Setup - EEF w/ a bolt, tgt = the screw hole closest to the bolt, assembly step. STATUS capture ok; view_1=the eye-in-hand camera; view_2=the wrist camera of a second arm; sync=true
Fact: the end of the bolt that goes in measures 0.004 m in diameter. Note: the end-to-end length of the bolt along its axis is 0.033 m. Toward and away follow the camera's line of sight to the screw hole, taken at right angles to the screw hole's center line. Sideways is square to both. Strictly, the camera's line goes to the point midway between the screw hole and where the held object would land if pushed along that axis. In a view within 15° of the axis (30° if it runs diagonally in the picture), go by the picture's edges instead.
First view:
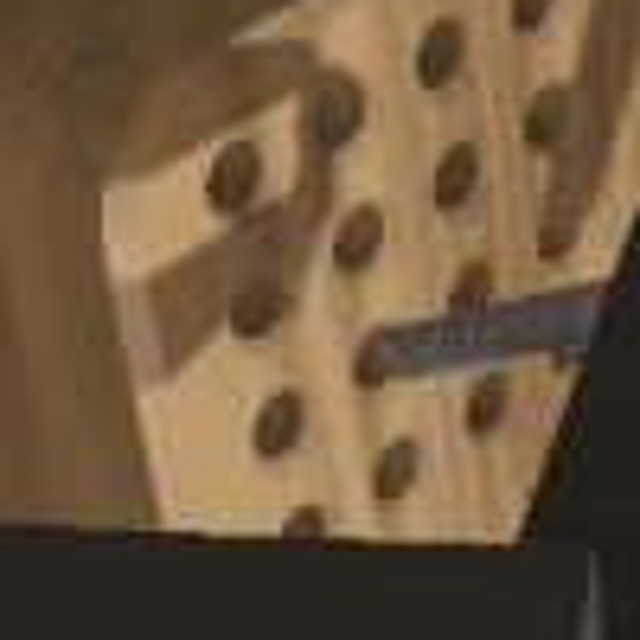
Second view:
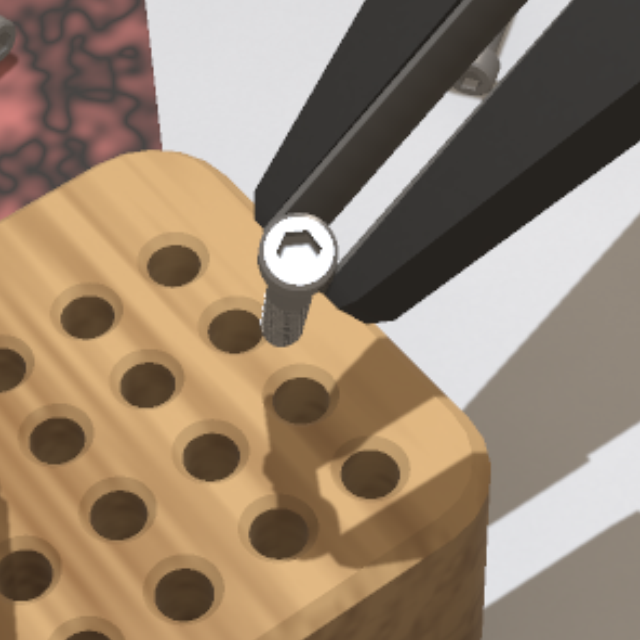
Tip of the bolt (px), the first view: (400, 352)
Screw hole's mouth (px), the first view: (266, 308)
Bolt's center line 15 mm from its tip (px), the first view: (567, 316)
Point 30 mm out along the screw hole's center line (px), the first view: (587, 449)
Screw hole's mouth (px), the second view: (300, 394)
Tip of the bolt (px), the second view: (281, 326)
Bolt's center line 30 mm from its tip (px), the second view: (297, 257)
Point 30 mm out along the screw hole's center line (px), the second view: (288, 189)
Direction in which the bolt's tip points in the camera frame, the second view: [0.06, 0.23, 0.97]
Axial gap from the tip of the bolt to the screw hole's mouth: 12 mm
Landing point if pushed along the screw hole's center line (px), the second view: (286, 401)
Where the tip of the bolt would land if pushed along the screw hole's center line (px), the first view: (281, 300)
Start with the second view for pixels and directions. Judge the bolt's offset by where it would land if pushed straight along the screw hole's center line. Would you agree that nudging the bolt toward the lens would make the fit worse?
Yes
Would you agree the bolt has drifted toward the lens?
Yes
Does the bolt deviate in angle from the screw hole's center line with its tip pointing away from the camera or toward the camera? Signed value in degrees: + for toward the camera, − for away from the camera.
-27
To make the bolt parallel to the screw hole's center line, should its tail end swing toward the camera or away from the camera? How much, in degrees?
Away, 27°
